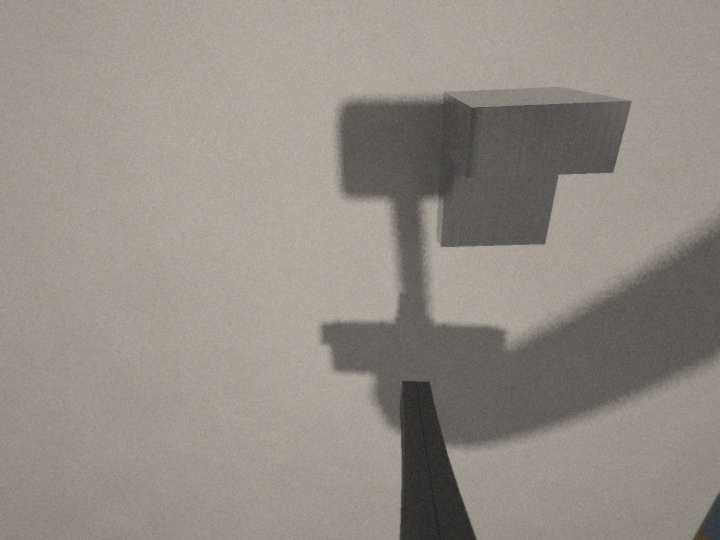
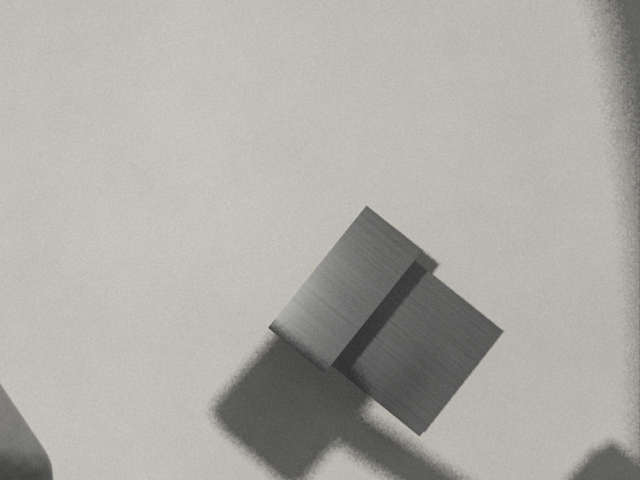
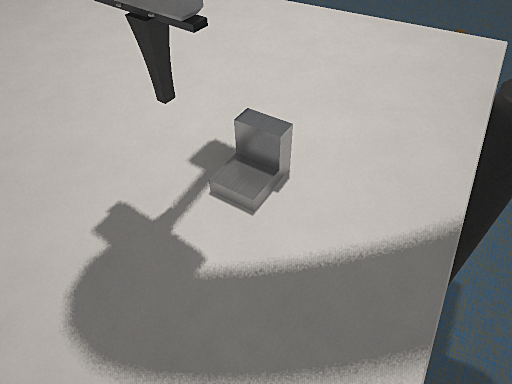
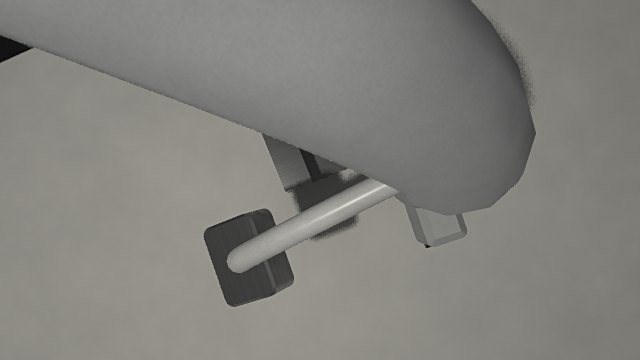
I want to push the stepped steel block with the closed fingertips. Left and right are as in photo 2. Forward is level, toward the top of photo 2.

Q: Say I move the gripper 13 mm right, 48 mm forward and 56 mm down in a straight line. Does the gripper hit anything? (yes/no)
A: no
